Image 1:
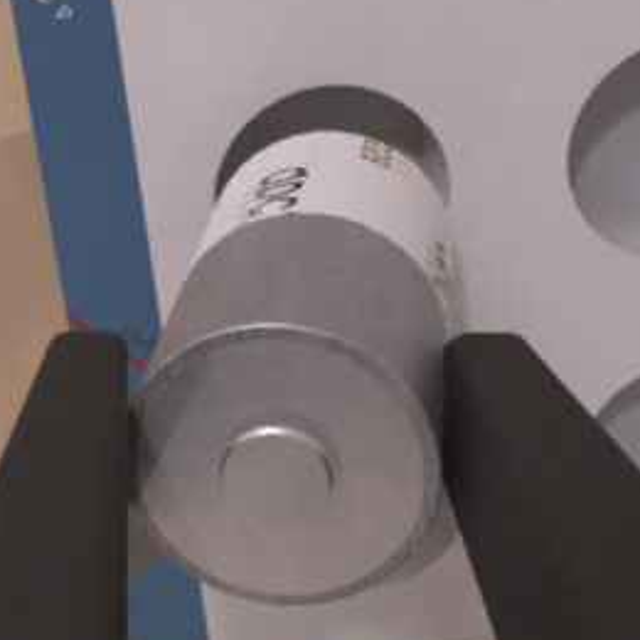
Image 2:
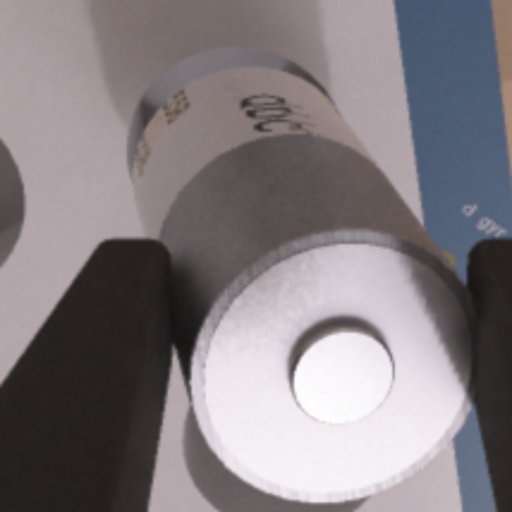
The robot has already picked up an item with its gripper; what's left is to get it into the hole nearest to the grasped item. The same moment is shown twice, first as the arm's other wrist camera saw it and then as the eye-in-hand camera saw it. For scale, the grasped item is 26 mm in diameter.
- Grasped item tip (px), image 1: (329, 245)
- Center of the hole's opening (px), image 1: (331, 199)
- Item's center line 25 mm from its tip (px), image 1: (307, 342)
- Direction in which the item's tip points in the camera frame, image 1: [0.20, -0.41, 0.89]
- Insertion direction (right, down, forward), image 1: [0.01, -0.42, 0.91]
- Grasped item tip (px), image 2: (245, 174)
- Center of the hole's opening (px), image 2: (237, 153)
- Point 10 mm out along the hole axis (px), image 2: (233, 182)
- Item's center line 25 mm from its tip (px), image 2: (285, 258)
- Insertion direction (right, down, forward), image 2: [0.00, -0.31, 0.95]
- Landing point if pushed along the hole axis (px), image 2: (248, 144)
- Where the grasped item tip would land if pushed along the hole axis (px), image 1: (318, 209)
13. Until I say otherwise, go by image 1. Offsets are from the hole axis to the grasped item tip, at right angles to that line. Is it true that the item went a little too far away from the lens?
Yes
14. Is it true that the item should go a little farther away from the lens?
No
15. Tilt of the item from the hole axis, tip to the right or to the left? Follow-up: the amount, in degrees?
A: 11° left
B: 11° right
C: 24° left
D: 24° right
B
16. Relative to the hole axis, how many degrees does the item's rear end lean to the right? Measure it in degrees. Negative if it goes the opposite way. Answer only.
-11
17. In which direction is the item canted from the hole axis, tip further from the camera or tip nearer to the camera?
Further
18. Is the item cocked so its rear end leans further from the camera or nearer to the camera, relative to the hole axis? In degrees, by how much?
4° nearer
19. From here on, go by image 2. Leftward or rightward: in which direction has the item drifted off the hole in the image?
Rightward
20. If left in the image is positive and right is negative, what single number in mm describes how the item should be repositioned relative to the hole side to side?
+1.3 mm
